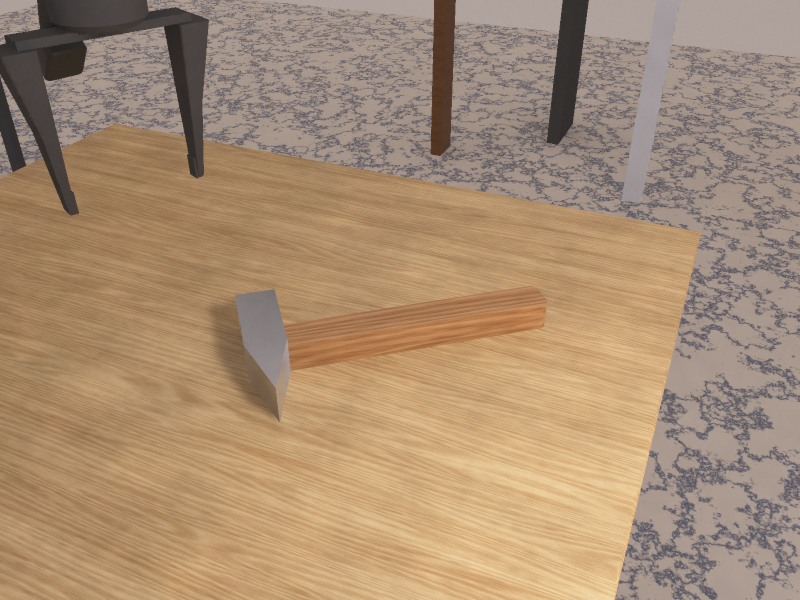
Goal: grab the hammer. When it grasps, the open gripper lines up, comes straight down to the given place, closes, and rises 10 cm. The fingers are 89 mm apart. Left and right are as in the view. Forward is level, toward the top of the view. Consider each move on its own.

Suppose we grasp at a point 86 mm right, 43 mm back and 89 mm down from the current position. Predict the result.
It swings in the fingers, since they grip too far from its center of mass.

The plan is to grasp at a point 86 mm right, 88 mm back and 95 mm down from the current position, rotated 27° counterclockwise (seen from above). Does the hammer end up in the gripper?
No

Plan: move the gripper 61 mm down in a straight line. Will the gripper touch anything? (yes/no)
no
